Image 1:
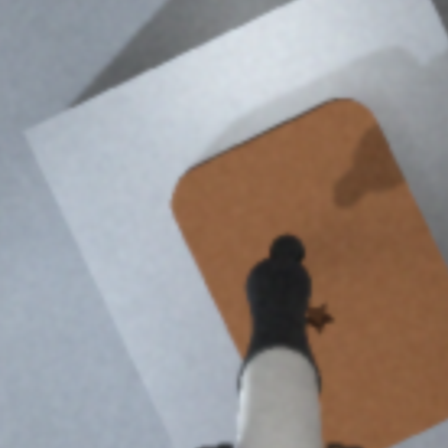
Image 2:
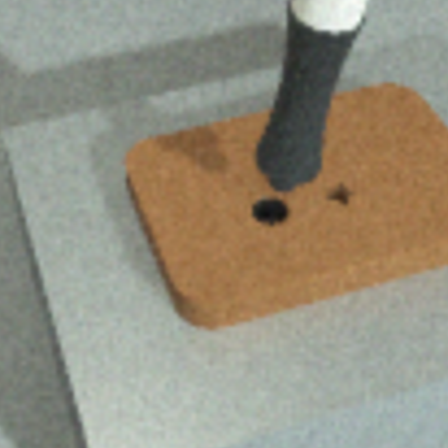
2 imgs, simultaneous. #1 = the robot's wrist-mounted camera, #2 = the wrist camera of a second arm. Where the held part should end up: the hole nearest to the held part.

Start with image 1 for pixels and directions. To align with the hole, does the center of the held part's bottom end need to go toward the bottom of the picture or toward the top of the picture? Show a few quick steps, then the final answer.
Tip at (278, 275), hole at (287, 252)
Gap along the axis ≈ 10.7 mm
Pushed straight in, it lands at (277, 262)
Its miss has a component of 9.4 px toward the bottom of the picture
Scale that way ≈ 4.75 px/mm
Offset = 9.4 / 4.75 = 2.0 mm
So: up

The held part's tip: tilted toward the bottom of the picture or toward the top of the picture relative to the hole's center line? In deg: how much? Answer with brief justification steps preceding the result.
Tip at (278, 275)
50 mm back along its center line: (279, 413)
If it were straight, that would be at (285, 369)
The difference has a component of 45.0 px toward the bottom of the picture
At about 7.01 px/mm, that's 45.0 / 7.01 = 6.4 mm
Its back end leans asin(6.4 / 50) = 7° that way, so its tip points toward the top of the picture
So: 7 degrees up

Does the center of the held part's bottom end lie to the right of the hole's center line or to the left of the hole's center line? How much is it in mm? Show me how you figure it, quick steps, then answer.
Tip at (278, 275), hole at (287, 252)
Gap along the axis ≈ 10.7 mm
Pushed straight in, it lands at (277, 262)
Its miss has a component of 9.4 px left
Scale that way ≈ 4.7 px/mm
Offset = 9.4 / 4.7 = 2.0 mm
So: 2.0 mm left
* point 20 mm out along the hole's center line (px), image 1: (290, 278)
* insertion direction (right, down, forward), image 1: [-0.02, 0.01, 1.00]
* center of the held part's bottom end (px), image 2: (282, 181)
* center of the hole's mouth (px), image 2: (270, 211)
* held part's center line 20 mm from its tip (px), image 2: (301, 106)
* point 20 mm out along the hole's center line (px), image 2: (274, 138)
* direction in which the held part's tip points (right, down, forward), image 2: [-0.08, 0.75, 0.66]
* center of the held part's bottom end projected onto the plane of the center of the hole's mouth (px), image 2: (279, 219)

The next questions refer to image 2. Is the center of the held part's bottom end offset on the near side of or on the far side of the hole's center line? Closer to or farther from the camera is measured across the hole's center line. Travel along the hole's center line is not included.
near side

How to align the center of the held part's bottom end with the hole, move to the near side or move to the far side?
far side
